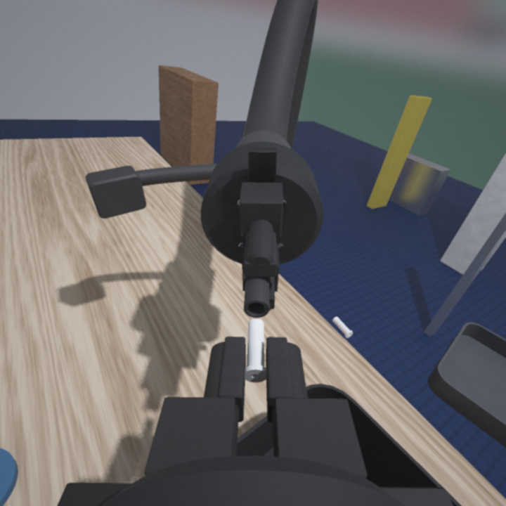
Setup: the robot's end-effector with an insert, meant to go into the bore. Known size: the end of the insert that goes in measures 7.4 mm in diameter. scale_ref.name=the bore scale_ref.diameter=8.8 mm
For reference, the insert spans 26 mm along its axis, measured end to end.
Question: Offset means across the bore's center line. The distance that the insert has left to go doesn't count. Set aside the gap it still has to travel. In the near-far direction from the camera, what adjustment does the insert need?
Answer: Move it nearer the camera.
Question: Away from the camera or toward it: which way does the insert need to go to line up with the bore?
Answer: toward
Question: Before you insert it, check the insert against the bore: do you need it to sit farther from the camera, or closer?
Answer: Closer
